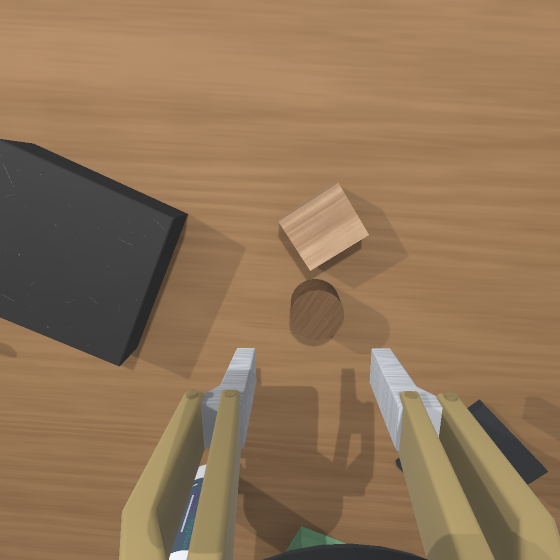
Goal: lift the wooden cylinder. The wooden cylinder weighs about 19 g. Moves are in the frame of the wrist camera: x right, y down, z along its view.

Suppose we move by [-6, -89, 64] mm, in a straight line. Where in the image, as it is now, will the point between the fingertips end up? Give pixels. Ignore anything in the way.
[295, 215]

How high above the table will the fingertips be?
15 mm

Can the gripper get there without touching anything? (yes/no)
no

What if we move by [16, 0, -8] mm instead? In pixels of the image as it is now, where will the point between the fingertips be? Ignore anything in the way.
[346, 369]

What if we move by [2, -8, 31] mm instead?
[311, 339]

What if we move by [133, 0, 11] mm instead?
[554, 360]

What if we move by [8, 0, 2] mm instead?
[328, 364]

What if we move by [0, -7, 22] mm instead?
[309, 344]

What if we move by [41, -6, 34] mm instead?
[375, 341]

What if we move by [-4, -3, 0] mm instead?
[305, 360]

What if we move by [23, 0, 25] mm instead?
[347, 355]
